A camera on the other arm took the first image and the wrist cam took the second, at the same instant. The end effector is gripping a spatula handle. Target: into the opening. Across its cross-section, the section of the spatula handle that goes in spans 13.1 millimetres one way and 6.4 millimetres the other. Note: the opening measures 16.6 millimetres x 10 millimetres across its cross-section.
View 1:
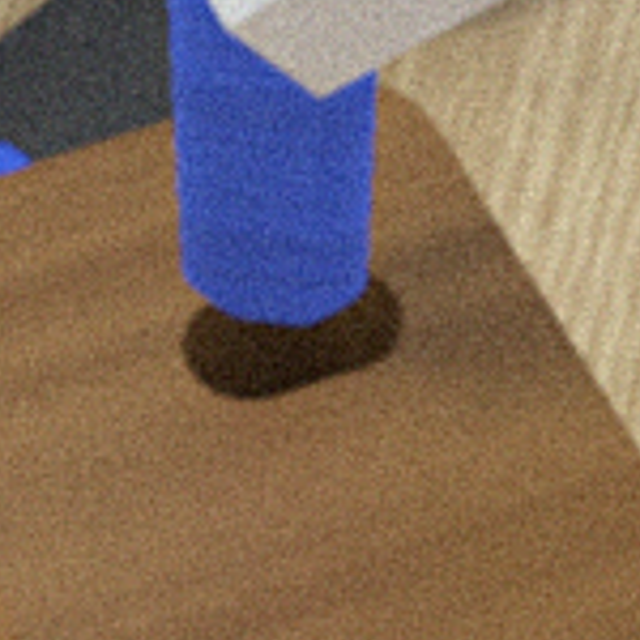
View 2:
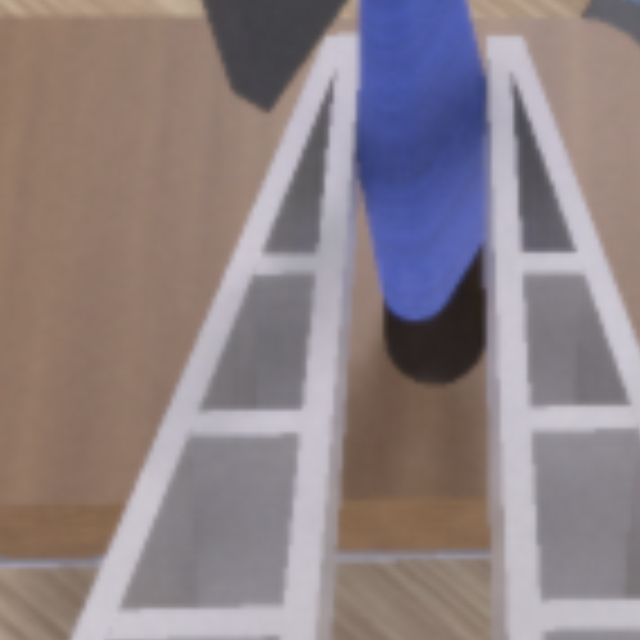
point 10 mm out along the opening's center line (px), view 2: [438, 269]
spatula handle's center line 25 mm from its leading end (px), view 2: [428, 180]
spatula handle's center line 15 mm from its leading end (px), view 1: [273, 175]
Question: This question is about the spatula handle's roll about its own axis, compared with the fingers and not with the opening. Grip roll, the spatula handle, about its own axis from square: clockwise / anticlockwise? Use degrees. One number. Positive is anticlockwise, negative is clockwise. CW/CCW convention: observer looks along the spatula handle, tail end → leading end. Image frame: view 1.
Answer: -32
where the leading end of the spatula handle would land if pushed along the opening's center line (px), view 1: [271, 339]
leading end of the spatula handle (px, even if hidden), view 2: [437, 264]
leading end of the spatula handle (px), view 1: [273, 299]
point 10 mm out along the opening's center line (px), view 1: [296, 248]
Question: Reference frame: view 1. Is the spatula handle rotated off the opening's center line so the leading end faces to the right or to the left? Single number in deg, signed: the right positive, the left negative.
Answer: 1
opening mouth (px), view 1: [292, 331]
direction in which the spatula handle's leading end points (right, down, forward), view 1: [0.17, 0.53, 0.83]
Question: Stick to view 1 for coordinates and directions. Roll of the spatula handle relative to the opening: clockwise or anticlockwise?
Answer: clockwise
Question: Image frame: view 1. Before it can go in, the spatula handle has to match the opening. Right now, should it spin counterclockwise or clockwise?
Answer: counterclockwise
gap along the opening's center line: 4.9 mm
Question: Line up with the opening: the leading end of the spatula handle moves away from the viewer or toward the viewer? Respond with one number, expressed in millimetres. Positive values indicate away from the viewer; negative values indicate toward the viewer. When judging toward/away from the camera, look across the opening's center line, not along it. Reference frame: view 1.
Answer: 0.8
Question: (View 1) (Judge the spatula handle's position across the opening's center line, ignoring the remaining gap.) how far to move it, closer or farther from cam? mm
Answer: farther, 0.8 mm
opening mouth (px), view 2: [436, 294]
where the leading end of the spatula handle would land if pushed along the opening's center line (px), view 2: [436, 276]
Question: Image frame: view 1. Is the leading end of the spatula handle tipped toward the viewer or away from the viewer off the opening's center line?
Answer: away
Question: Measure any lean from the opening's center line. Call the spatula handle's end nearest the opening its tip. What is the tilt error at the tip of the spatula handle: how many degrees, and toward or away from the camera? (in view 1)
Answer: 3° away from the camera
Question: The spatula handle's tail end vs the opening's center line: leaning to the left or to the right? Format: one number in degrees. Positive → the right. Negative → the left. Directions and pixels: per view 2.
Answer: -2
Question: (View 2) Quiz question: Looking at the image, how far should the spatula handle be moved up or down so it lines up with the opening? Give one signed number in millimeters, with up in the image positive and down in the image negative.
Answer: -1.7 mm
